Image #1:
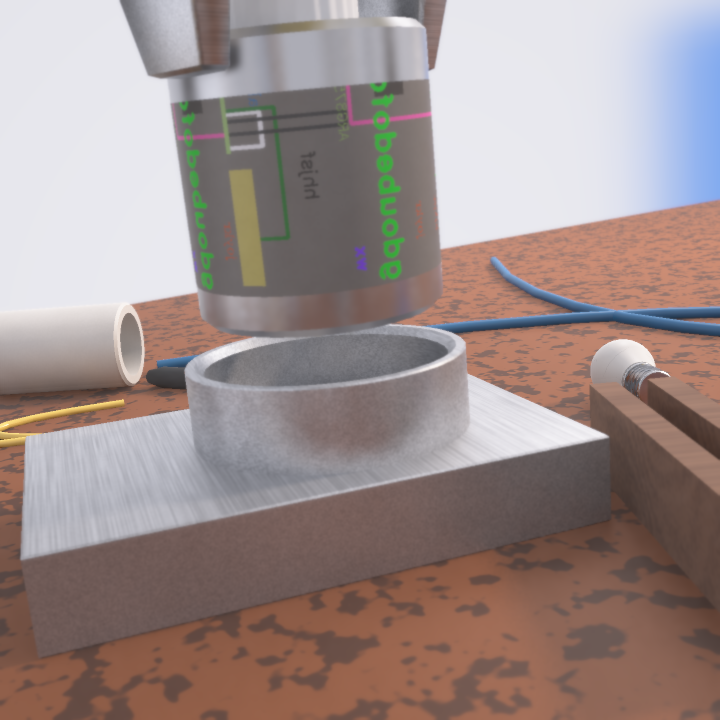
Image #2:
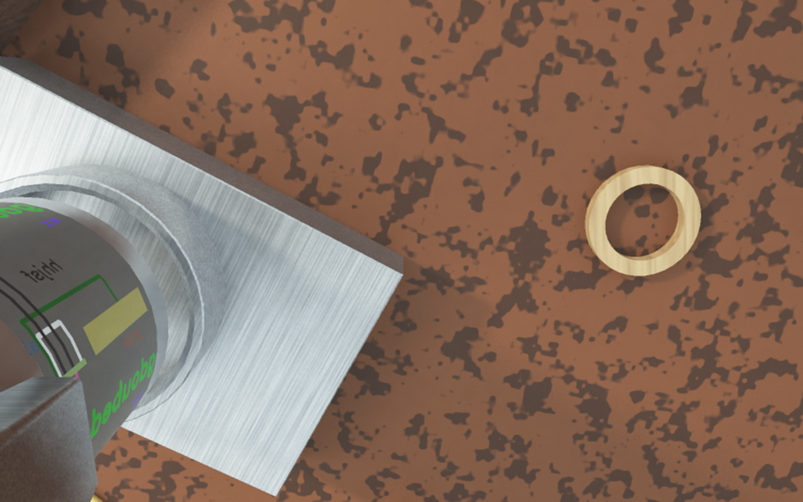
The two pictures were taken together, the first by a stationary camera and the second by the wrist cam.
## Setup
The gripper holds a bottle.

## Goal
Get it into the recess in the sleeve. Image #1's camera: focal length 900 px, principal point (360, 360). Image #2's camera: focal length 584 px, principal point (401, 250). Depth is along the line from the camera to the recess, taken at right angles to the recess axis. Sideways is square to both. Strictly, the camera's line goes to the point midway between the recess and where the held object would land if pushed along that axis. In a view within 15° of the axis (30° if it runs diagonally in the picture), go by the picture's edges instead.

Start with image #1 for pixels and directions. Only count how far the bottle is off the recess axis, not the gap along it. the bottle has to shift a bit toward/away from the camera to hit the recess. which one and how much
away, 2.0 mm
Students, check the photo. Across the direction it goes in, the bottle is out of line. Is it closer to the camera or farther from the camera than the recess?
Closer
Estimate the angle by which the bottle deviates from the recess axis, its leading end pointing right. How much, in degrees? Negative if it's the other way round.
1
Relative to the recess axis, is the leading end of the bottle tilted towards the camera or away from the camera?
Away
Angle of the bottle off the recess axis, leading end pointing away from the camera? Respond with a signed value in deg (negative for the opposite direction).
3
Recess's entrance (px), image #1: (325, 352)
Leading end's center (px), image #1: (323, 307)
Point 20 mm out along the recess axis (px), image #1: (317, 271)
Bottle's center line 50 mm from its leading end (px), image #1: (300, 93)
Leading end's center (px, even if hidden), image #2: (44, 319)
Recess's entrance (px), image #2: (68, 308)
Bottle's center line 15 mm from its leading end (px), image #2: (6, 343)
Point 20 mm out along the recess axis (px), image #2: (18, 340)
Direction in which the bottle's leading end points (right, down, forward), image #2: [-0.05, -0.23, 0.97]
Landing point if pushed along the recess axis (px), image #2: (71, 302)
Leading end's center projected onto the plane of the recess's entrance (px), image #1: (327, 353)
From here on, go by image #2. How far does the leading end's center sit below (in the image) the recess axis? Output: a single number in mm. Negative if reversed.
-0.9
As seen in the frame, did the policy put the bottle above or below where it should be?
Above
